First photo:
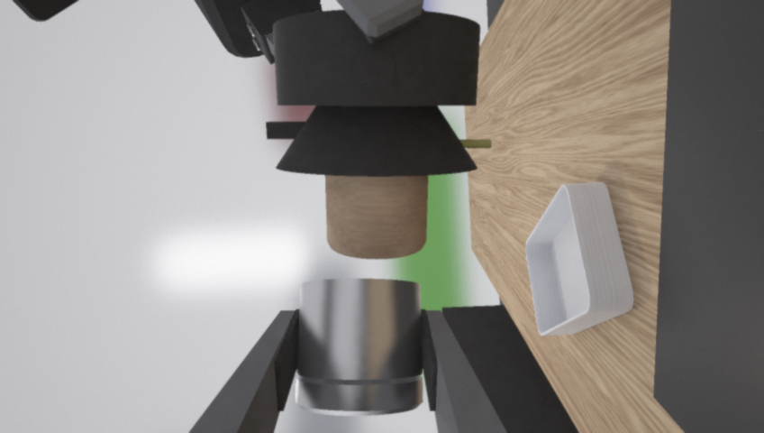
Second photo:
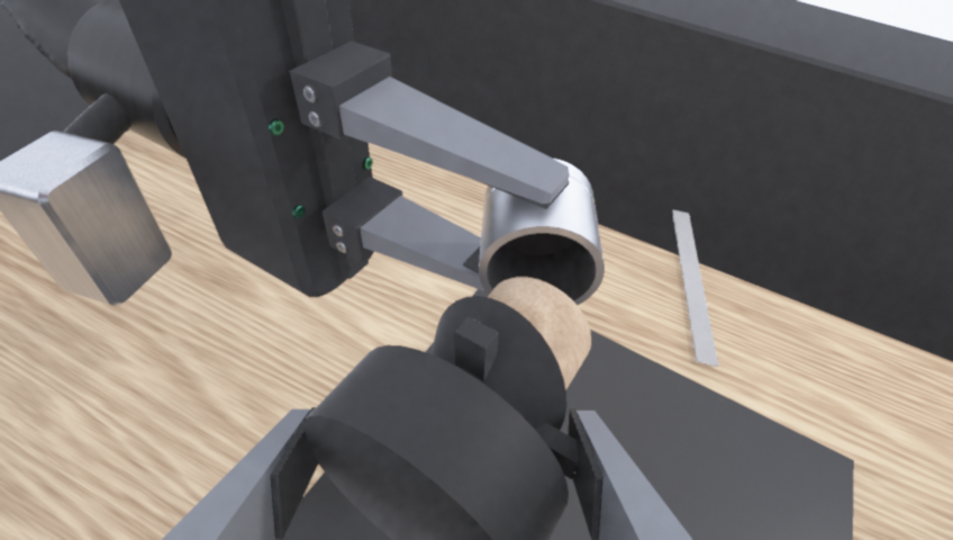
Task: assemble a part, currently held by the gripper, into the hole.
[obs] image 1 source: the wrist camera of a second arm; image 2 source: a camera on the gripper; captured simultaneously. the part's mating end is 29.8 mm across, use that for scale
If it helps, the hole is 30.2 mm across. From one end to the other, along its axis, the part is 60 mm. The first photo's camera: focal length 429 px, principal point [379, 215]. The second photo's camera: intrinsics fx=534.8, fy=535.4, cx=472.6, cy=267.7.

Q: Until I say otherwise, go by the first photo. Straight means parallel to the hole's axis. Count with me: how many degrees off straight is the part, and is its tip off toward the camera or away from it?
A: 29 degrees, away from the camera.

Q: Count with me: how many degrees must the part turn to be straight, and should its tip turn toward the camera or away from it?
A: 29 degrees, toward the camera.

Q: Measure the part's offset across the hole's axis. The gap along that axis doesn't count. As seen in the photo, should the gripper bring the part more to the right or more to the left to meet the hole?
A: It should bring it more to the left.

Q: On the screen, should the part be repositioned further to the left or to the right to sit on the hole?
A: It should be repositioned further to the left.

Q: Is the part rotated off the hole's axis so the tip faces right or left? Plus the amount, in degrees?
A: right, 1°
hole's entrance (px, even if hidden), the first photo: [361, 285]
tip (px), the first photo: [376, 243]
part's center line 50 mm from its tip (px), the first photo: [376, 68]
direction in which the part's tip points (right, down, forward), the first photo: [0.00, 0.97, 0.25]
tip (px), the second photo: [541, 319]
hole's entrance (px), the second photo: [540, 273]
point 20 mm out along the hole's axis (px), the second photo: [543, 330]
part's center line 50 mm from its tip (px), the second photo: [431, 472]
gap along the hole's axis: 12.6 mm
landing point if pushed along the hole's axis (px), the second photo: [539, 285]
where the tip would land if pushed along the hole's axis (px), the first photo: [376, 285]

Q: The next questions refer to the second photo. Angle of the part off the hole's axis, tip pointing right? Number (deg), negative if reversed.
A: 29
